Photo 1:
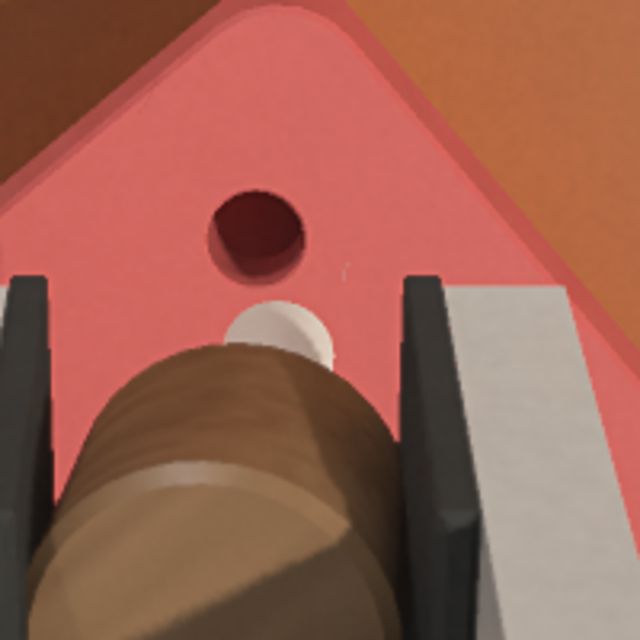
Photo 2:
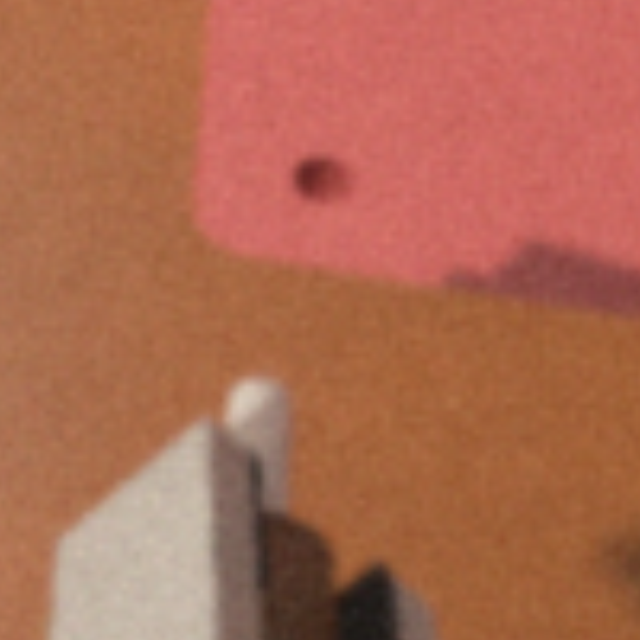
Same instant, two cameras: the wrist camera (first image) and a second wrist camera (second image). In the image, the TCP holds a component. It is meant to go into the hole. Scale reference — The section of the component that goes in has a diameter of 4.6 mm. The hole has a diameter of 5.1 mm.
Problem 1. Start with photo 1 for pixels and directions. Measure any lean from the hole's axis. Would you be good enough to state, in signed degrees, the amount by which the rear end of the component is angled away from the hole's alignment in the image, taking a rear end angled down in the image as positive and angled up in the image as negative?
+6°
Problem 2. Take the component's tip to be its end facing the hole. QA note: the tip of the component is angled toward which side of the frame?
Right
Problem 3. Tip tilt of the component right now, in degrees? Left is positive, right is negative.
-4°
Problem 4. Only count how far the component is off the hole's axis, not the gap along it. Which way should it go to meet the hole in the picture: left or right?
Left
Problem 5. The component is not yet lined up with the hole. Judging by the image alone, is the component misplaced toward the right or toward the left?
Toward the right
